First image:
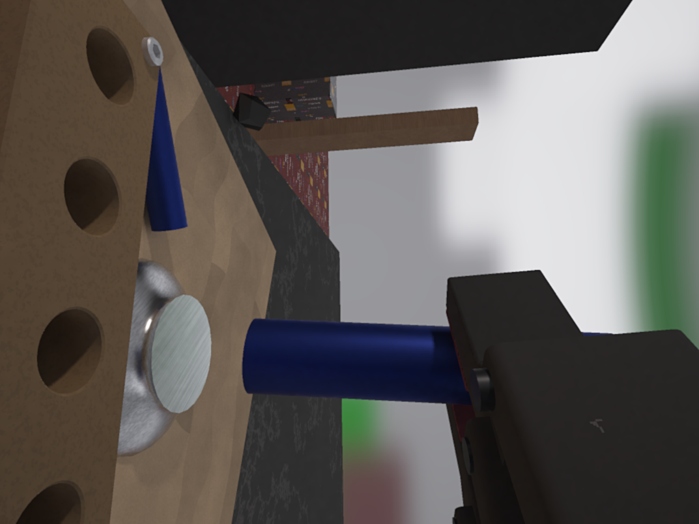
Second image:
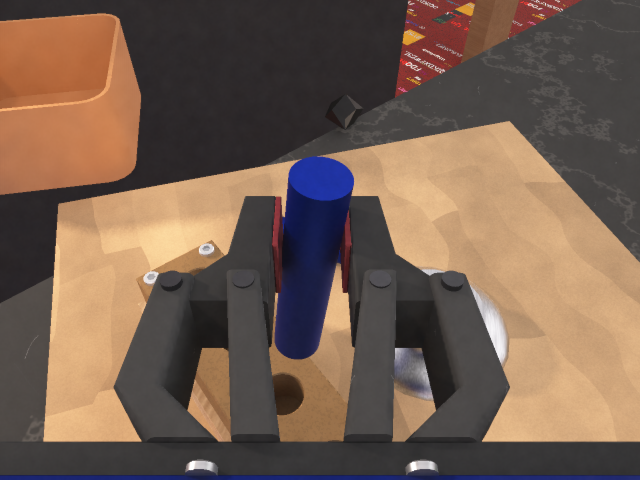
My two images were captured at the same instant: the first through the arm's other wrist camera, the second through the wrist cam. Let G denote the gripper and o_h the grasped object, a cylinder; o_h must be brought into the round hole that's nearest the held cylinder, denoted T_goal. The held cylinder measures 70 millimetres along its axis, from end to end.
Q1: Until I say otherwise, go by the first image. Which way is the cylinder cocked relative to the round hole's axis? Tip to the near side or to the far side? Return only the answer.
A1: near side
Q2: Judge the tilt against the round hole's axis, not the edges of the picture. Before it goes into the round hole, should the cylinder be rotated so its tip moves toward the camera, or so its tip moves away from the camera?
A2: It should be rotated so its tip moves away from the camera.
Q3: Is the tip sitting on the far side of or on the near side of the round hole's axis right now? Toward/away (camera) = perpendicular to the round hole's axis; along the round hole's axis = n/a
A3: far side
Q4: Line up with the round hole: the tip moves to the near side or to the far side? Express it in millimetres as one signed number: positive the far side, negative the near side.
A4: -6.7
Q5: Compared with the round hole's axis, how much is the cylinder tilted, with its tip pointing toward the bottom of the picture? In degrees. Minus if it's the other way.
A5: -3
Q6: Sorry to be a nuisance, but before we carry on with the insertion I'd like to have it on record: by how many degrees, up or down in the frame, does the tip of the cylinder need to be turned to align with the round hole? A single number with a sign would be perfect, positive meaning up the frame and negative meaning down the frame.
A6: -3°
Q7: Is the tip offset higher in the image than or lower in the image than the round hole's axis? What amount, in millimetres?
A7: lower, 1.5 mm
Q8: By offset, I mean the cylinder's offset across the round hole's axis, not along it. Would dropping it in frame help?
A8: No
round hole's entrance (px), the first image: [74, 350]
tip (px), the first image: [253, 355]
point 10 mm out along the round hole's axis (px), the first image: [121, 349]
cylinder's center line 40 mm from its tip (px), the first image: [454, 364]
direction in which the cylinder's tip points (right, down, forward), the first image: [-1.00, -0.03, 0.05]
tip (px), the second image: [297, 339]
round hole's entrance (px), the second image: [282, 393]
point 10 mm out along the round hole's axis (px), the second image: [281, 381]
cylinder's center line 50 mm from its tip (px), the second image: [312, 236]
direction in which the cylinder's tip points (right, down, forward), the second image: [-0.10, 0.66, 0.74]
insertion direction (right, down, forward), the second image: [0.00, 0.66, 0.75]
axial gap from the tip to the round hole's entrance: 34.0 mm
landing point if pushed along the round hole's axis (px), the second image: [299, 386]
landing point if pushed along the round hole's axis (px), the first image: [98, 357]
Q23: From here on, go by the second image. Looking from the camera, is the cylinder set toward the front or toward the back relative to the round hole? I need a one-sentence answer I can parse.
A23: It is set toward the back.
